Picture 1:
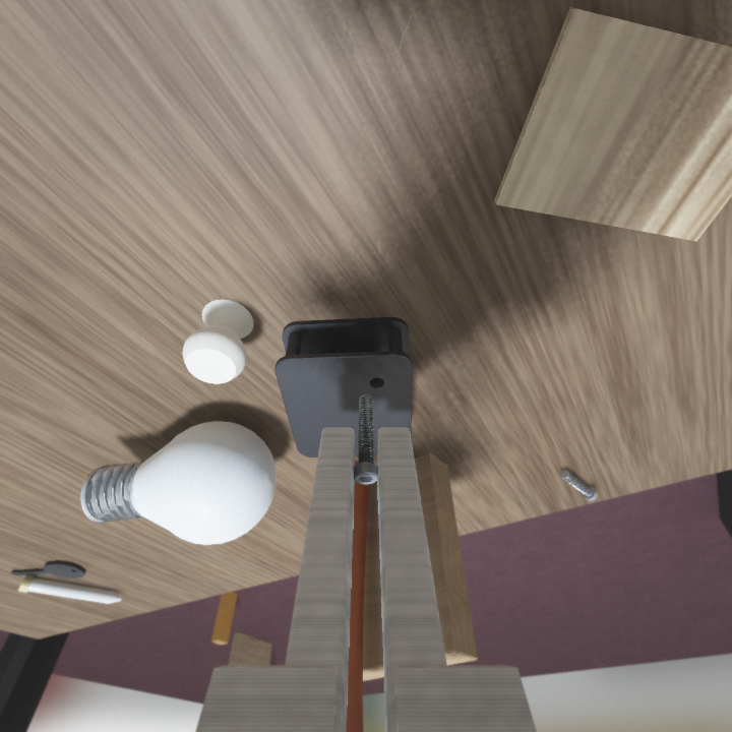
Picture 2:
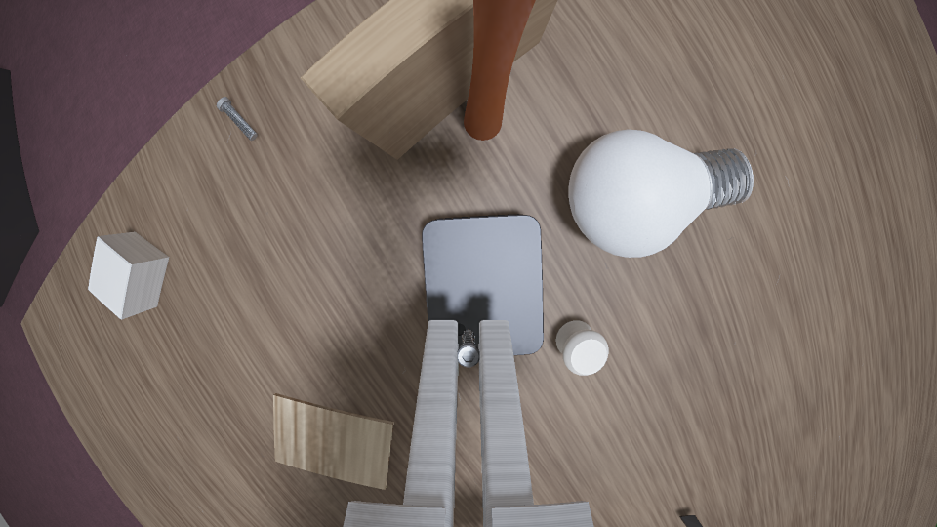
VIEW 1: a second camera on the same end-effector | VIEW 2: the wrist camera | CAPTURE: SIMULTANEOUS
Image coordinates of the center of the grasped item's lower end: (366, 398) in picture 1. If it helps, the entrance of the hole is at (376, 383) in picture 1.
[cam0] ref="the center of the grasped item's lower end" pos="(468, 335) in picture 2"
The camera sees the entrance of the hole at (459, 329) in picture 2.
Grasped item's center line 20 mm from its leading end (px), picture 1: (366, 448)
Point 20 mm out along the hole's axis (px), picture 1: (378, 427)
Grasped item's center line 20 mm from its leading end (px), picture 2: (468, 348)
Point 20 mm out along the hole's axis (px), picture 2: (457, 345)
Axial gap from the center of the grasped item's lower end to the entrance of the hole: 8 mm
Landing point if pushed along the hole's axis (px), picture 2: (468, 329)
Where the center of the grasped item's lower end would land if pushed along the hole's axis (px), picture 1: (366, 383)
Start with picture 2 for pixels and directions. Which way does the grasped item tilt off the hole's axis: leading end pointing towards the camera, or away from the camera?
Away
